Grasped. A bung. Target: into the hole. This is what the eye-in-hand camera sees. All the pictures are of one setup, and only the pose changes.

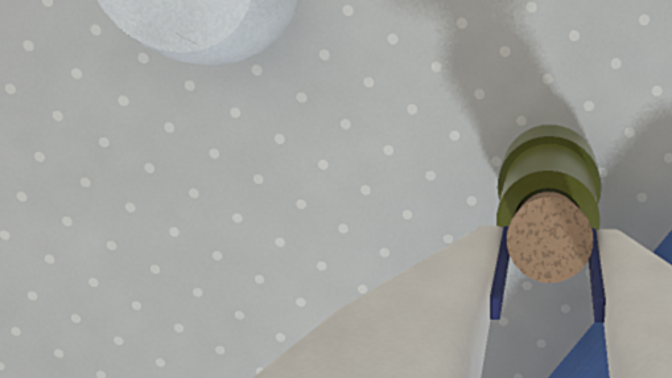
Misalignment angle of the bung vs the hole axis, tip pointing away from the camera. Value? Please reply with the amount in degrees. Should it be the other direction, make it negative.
10
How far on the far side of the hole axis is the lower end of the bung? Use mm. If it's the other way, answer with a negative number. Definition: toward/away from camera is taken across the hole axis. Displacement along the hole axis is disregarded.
-0.2
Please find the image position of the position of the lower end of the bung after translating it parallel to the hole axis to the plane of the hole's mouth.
[548, 220]
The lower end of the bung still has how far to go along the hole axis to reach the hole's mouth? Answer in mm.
2.4 mm

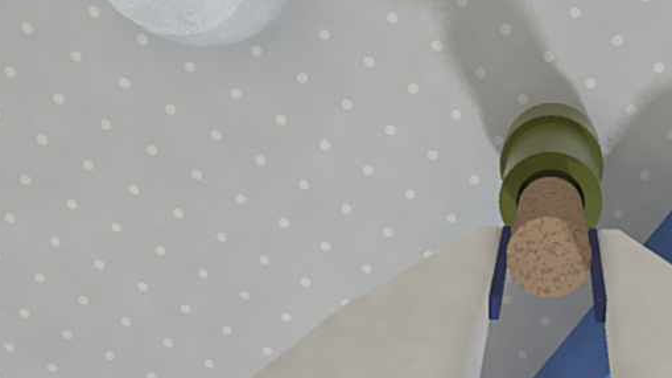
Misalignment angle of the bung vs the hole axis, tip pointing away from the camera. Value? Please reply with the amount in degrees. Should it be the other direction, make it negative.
0
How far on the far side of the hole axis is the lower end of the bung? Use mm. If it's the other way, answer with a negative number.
0.0
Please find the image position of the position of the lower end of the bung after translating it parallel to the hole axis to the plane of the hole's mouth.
[550, 202]
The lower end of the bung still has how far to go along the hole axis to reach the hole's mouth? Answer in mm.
3.9 mm

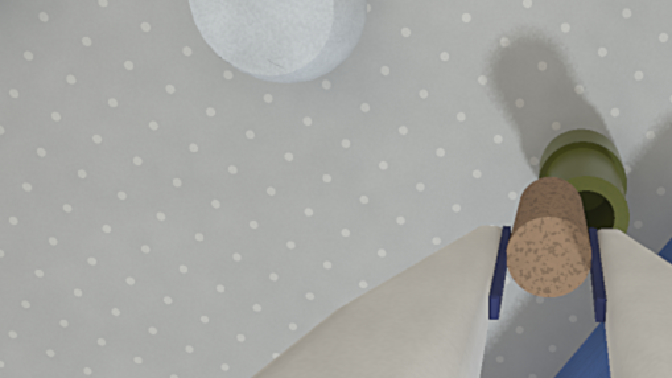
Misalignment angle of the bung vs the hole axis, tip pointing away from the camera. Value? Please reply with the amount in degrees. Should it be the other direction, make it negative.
0
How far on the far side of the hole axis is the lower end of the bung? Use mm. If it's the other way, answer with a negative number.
-14.2
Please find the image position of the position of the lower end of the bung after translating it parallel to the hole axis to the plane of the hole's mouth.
[551, 168]
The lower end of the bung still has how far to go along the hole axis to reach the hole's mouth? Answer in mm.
35.7 mm

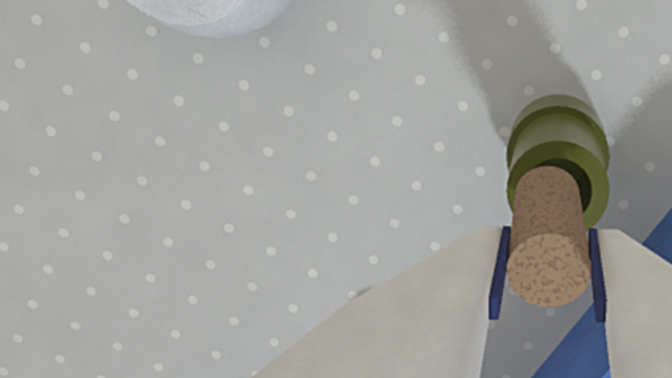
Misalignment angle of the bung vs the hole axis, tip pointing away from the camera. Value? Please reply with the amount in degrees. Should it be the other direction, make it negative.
-10
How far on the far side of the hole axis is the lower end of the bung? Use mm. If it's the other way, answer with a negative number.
-0.9
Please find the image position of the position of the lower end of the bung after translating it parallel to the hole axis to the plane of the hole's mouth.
[547, 187]
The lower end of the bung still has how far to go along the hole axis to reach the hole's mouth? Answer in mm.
6.5 mm

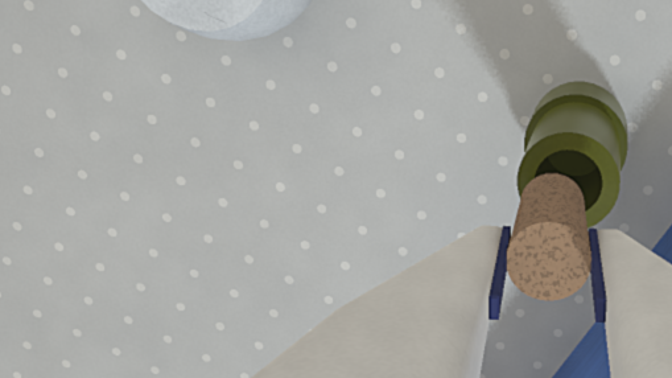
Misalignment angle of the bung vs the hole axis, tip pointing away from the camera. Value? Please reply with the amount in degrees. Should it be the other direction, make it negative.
-1
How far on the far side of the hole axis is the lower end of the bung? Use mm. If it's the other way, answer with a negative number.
3.5
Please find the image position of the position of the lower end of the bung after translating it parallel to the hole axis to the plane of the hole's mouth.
[554, 195]
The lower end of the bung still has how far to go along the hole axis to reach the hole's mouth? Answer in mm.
6.4 mm

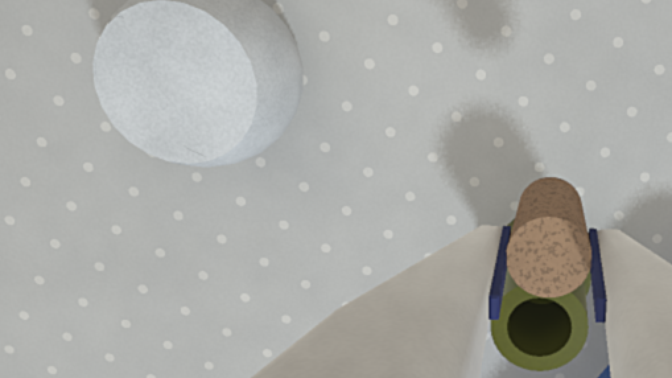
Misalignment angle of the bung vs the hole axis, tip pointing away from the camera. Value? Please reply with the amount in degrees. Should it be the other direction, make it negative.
0
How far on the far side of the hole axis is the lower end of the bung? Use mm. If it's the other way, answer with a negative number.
-31.2
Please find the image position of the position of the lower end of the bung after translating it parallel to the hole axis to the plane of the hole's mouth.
[550, 203]
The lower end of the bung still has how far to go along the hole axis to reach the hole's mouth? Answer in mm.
3.5 mm

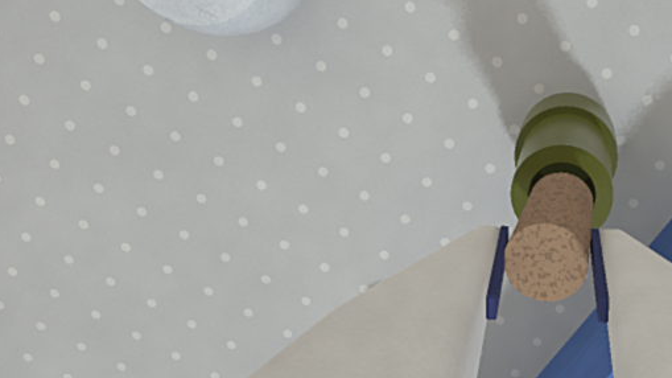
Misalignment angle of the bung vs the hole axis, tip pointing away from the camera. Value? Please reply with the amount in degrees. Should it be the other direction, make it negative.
-3
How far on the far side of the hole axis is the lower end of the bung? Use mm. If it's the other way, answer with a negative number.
0.0
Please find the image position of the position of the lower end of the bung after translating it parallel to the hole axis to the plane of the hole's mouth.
[562, 195]
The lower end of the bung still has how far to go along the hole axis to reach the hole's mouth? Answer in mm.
5.8 mm

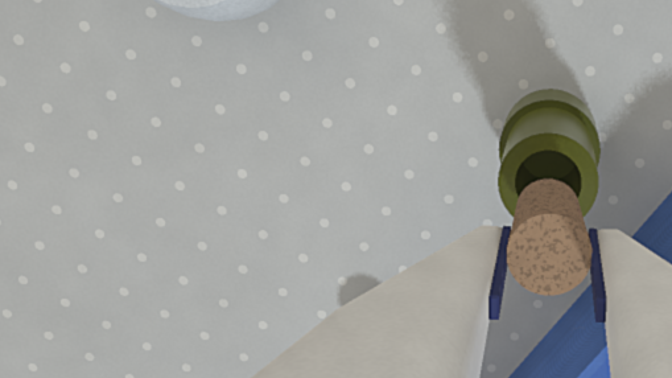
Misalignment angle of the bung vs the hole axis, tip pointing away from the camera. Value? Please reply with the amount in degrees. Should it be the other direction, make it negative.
2
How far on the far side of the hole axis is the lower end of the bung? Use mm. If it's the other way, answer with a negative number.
3.5
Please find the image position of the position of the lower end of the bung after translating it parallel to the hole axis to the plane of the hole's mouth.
[548, 197]
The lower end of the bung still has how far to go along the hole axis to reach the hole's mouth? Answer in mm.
10.1 mm
